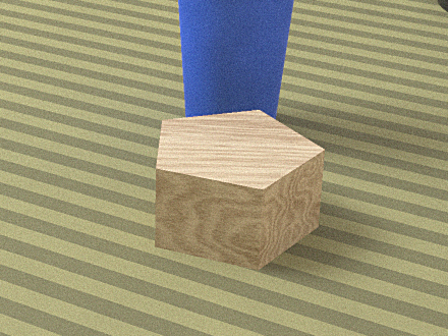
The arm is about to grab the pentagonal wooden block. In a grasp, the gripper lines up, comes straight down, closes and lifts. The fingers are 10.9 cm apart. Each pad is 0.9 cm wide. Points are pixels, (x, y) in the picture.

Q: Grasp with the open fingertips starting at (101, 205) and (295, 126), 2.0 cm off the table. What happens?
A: It's held firmly, and lifts cleanly.
